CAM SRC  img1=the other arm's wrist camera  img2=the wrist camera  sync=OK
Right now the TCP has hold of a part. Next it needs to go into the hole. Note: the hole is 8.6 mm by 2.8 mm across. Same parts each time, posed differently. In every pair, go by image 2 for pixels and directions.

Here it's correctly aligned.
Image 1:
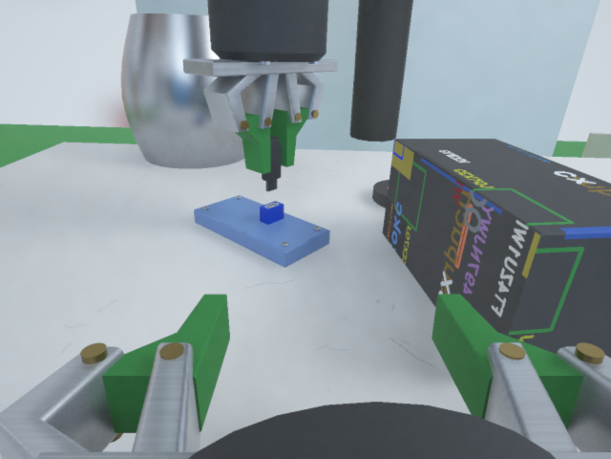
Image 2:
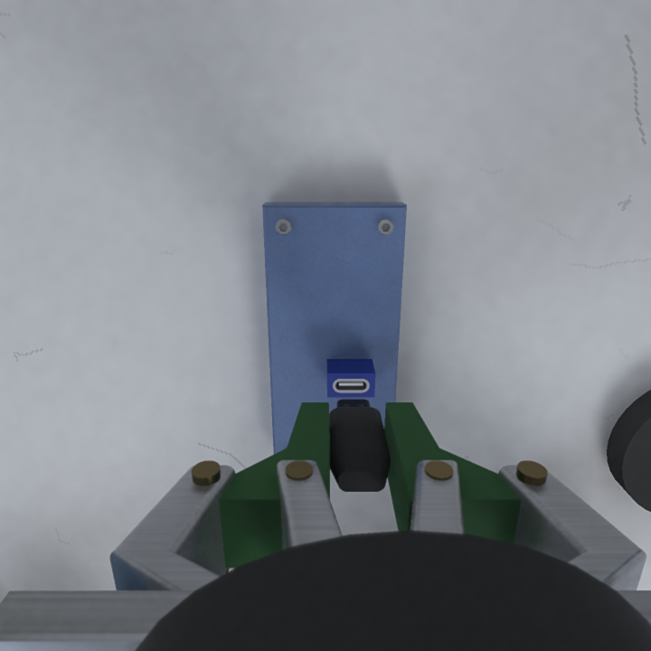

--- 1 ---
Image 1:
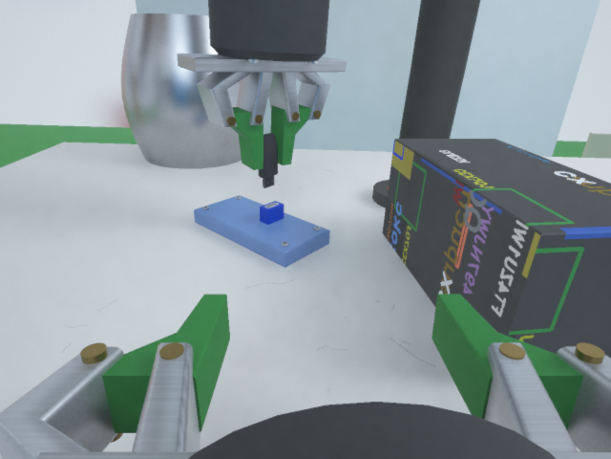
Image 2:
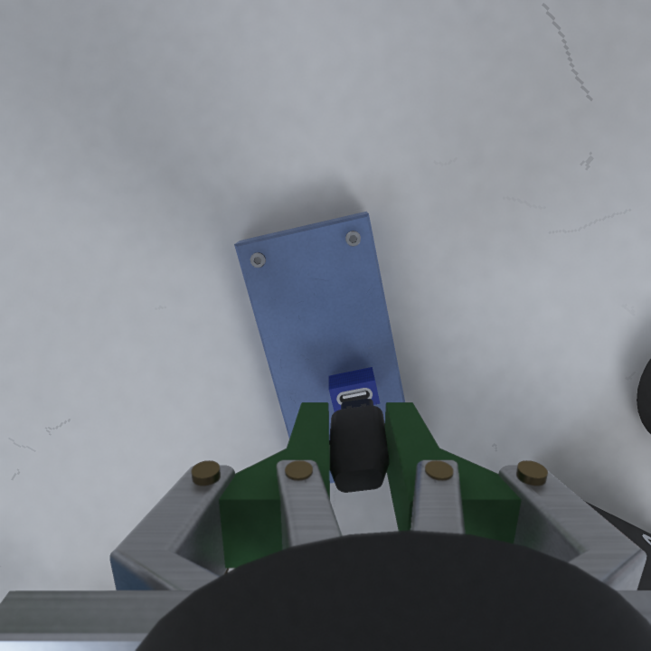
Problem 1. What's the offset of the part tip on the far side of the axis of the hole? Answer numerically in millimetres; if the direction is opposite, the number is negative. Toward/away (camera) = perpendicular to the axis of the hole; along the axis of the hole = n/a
-3

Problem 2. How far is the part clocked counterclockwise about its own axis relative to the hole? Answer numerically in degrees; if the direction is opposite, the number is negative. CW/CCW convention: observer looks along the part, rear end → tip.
-2

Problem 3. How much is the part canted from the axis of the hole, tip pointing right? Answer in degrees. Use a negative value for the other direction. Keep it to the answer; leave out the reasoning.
3

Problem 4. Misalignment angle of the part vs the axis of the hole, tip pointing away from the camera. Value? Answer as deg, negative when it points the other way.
-1

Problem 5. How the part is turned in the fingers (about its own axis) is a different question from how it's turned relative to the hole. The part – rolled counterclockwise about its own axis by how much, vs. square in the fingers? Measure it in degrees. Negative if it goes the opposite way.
11

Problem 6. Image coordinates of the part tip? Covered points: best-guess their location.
[357, 403]

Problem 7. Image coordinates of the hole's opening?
[354, 396]

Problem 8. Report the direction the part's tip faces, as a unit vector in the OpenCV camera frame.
[0.05, -0.33, 0.94]

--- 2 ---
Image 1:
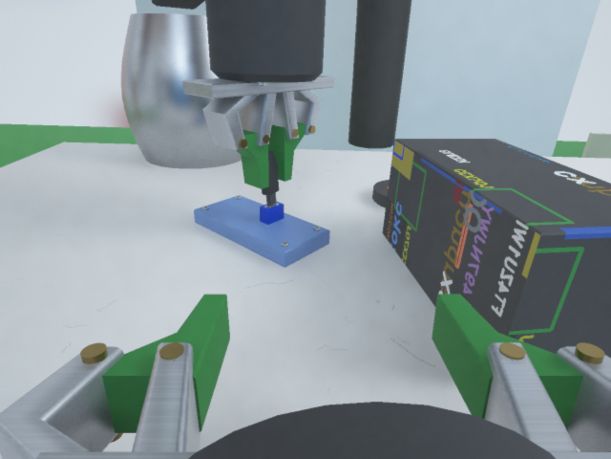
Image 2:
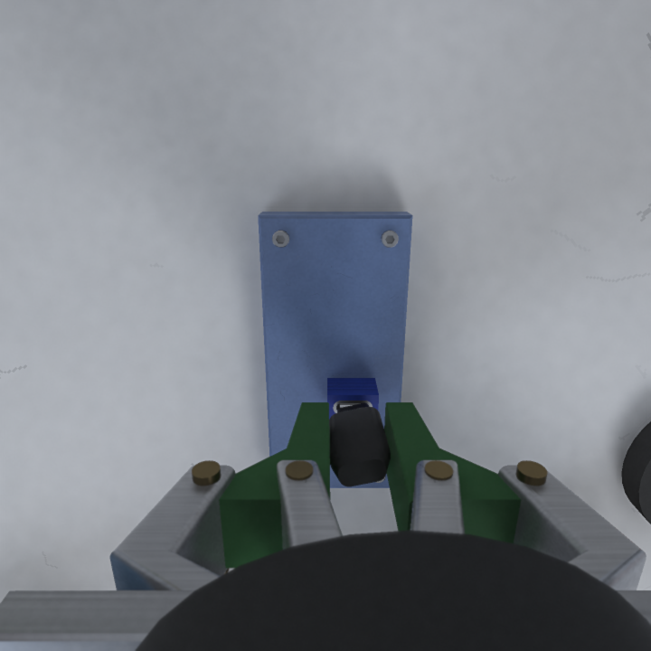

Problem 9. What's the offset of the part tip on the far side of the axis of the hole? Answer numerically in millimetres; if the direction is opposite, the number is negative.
0

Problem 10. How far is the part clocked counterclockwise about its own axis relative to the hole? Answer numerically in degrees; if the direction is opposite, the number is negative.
12

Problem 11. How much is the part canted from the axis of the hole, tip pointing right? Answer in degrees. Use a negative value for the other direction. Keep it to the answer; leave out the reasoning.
-1

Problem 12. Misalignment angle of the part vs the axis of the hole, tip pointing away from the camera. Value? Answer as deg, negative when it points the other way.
7

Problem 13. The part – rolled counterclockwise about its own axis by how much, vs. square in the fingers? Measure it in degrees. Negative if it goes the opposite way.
12

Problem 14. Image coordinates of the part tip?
[353, 409]

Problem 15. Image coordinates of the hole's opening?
[352, 407]

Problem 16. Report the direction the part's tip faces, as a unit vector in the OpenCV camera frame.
[0.00, -0.23, 0.97]

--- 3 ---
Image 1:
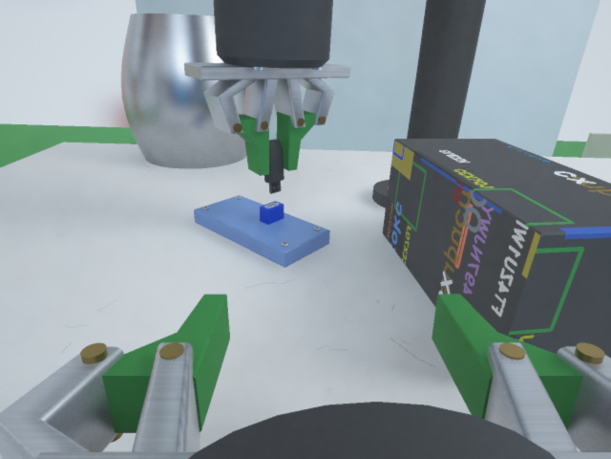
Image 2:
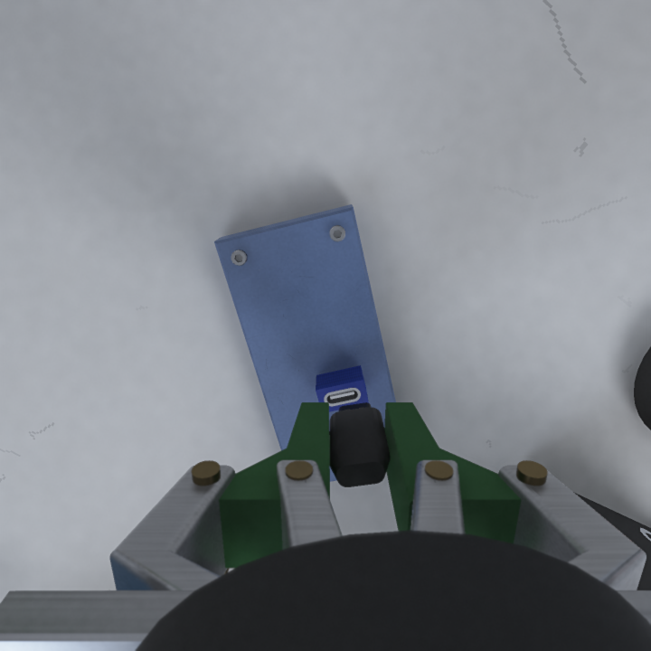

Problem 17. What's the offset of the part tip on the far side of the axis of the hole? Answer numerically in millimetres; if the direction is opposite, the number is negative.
0

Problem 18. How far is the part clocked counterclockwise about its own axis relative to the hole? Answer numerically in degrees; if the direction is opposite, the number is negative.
-4

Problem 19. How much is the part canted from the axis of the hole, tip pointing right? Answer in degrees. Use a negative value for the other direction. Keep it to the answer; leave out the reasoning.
1

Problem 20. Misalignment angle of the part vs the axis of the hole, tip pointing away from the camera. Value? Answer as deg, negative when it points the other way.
5

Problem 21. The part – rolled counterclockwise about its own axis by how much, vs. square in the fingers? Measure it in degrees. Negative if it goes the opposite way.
9

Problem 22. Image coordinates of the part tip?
[354, 408]

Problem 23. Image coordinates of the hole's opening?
[342, 396]

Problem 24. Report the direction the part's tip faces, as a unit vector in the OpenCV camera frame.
[0.02, -0.24, 0.97]
